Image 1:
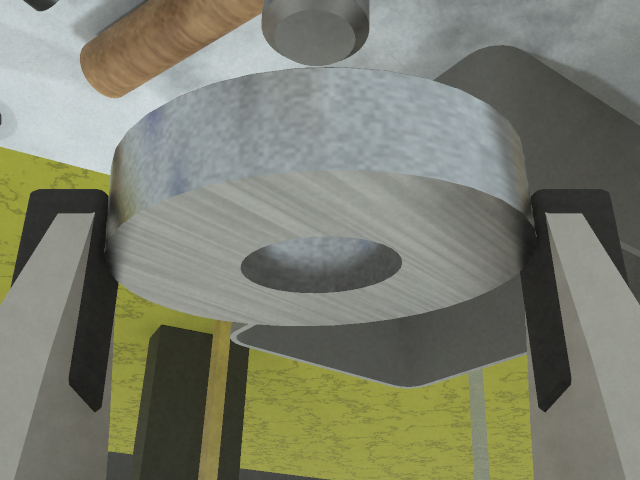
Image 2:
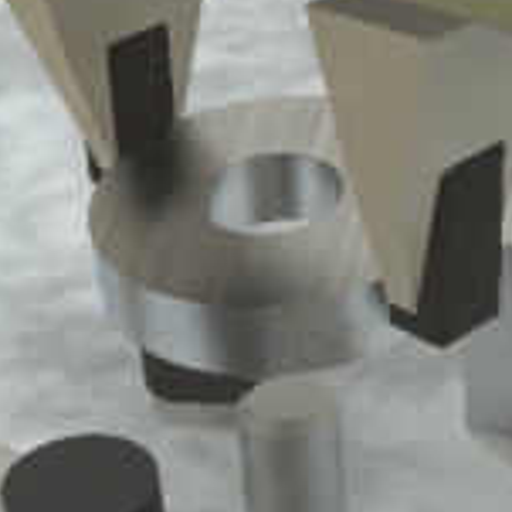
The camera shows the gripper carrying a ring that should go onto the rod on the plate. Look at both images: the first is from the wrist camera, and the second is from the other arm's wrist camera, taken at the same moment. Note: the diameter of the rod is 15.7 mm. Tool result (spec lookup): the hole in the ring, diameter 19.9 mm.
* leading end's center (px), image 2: (279, 260)
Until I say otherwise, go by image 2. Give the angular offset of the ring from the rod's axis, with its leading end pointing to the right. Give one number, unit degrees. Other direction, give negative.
1
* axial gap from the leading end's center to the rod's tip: 24 mm
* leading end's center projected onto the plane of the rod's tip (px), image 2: (292, 401)
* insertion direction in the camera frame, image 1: [0.03, -0.88, 0.47]
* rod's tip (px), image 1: (314, 39)
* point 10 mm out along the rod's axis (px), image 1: (312, 94)
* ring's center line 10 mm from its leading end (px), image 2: (272, 201)
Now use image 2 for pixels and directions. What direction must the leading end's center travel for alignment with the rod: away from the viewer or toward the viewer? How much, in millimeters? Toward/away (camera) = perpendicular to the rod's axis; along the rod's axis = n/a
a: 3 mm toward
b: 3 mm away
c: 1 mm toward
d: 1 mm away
d
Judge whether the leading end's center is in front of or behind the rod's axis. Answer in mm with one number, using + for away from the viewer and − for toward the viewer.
-1
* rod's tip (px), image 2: (286, 397)
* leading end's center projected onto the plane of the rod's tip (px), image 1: (324, 39)
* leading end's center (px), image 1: (318, 183)
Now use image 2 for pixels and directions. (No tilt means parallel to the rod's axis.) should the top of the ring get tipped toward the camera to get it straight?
no
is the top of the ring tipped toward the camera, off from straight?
yes
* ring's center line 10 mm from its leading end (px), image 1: (321, 255)
